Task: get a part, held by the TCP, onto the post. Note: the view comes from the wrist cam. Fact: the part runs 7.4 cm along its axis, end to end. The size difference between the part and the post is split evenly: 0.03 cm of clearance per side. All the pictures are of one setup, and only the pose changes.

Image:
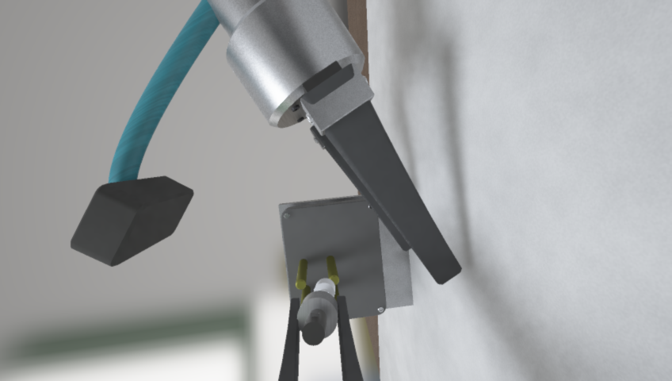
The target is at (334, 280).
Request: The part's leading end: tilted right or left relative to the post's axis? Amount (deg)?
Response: right, 5 deg

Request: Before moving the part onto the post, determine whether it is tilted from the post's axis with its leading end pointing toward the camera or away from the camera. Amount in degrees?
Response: away, 9 deg

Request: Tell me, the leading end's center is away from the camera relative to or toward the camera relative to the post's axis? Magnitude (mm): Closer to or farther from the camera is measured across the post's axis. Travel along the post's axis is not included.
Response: away, 0.1 mm
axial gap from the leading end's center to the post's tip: 9.8 mm

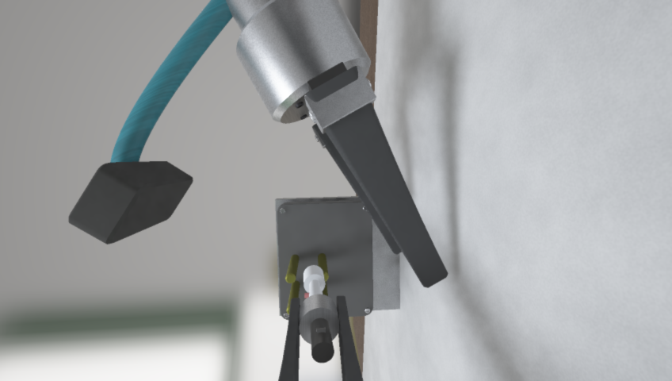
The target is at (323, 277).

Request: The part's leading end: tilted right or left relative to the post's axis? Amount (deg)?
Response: left, 3 deg

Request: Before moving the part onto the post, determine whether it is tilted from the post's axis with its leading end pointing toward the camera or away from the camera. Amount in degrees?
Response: toward, 4 deg

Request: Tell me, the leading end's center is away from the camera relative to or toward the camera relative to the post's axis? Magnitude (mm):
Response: toward, 7.0 mm
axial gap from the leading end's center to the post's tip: 13.1 mm

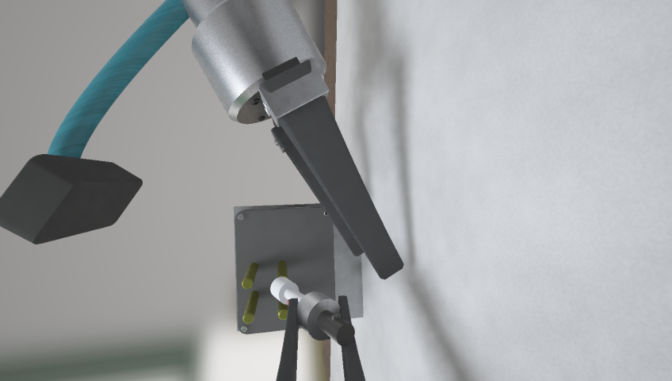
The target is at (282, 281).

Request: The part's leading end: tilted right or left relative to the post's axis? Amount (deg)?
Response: left, 21 deg

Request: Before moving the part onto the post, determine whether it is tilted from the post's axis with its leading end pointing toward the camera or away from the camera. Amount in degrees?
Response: 0 deg

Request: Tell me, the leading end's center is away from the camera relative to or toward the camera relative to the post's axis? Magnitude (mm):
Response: 0.0 mm
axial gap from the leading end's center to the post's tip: 13.0 mm

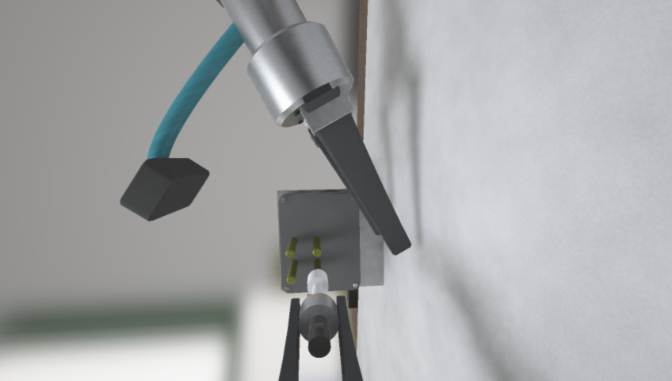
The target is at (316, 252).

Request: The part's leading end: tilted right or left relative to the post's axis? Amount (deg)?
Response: 0 deg

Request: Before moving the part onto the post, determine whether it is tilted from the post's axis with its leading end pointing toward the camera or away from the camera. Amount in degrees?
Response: 0 deg

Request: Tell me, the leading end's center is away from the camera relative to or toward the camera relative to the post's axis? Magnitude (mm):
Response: 0.0 mm

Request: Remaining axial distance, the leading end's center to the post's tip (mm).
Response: Unclear at this size: roughly 55 to 81 mm. A closer look would help.

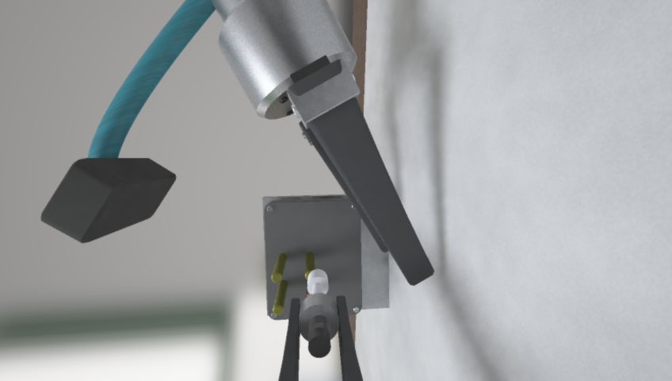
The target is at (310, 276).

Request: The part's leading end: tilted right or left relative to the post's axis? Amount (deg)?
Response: right, 1 deg

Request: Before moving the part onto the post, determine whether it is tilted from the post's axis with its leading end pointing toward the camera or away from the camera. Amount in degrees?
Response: 0 deg

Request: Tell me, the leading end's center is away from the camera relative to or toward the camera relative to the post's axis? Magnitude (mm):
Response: toward, 1.8 mm
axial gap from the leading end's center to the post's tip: 10.5 mm

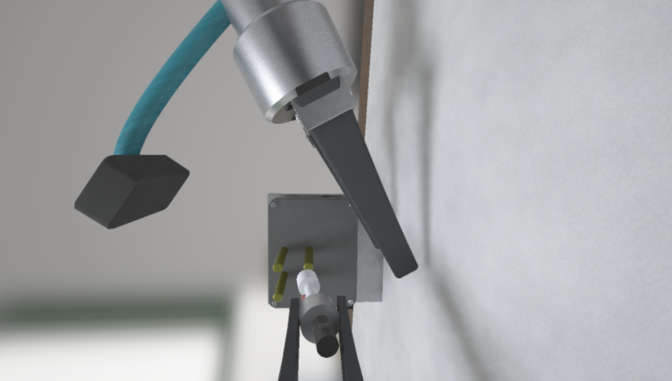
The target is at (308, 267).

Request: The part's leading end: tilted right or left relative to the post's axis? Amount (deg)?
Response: left, 8 deg

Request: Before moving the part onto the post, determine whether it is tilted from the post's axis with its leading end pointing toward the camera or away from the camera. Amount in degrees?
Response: away, 1 deg

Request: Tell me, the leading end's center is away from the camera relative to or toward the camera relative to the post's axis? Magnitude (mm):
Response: toward, 3.0 mm
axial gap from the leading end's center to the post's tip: 29.9 mm

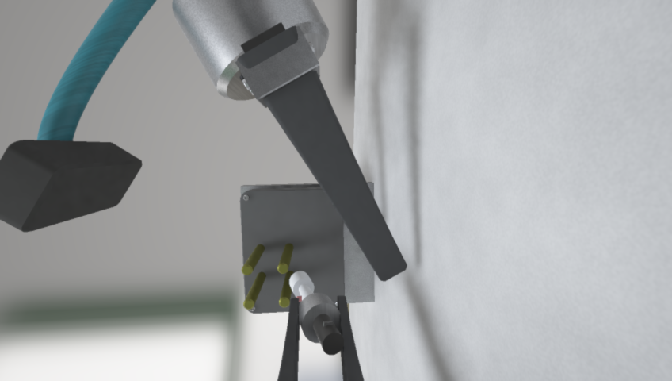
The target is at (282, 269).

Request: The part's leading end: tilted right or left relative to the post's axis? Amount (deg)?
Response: left, 13 deg

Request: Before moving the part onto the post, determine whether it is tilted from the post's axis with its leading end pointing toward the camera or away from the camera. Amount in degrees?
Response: away, 5 deg

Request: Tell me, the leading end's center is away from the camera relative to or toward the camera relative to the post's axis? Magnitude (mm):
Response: away, 5.1 mm
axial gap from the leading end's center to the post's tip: 1.6 mm

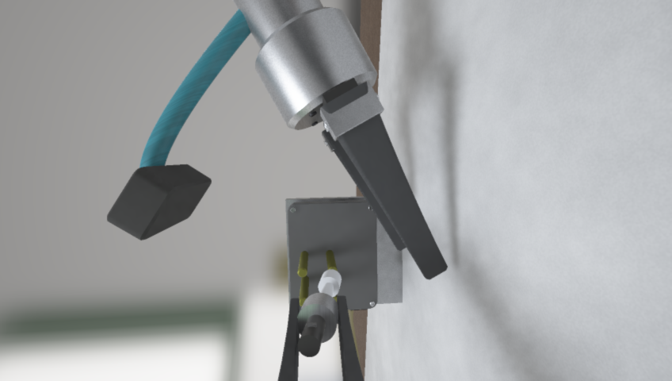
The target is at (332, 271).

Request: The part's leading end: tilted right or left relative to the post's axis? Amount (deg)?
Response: right, 10 deg

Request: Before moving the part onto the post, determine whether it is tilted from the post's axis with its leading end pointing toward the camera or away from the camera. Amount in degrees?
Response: away, 2 deg

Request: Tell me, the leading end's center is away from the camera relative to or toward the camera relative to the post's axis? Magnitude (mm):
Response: toward, 6.1 mm
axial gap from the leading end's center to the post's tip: 30.0 mm
